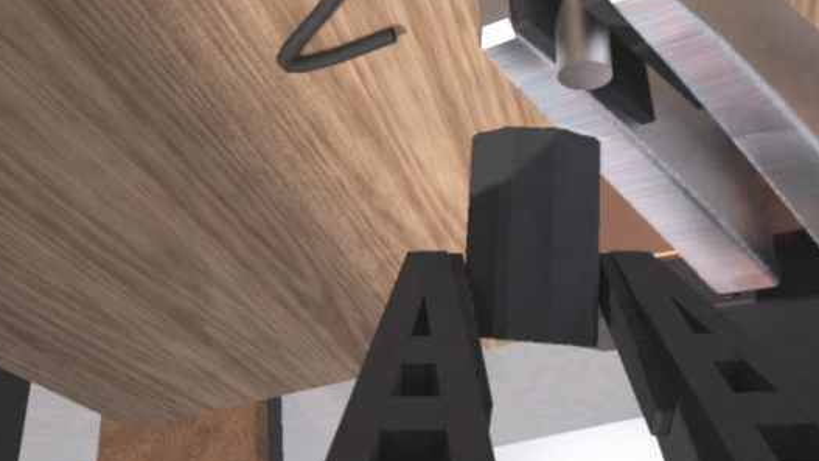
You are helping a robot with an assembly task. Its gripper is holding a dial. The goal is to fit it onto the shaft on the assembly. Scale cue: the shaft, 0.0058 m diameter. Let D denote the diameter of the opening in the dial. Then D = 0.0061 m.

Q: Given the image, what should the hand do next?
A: Swing the dial's rear end 3.8° right and 15.6° closer to the camera, pivoting on its leading end. Shift the dial 5.7 mm right and 10.2 mm closer to the camera. Then guide it straight on.
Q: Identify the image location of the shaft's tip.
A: (584, 75)
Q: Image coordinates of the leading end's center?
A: (535, 141)
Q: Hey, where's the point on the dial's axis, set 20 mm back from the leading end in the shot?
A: (529, 315)
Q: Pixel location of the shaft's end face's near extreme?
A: (584, 60)
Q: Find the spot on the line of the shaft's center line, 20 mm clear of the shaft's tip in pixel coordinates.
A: (595, 252)
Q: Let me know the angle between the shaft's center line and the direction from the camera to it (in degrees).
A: 56.6°
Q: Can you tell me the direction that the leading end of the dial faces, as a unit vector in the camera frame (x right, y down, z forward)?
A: [0.08, -0.96, 0.26]
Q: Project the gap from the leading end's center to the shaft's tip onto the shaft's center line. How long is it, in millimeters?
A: 2.2 mm
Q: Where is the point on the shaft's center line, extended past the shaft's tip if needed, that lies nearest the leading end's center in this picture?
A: (585, 92)
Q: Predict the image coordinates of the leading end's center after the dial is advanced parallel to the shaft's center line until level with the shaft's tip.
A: (535, 125)
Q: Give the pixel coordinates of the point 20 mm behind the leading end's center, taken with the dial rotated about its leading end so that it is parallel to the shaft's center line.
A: (539, 307)
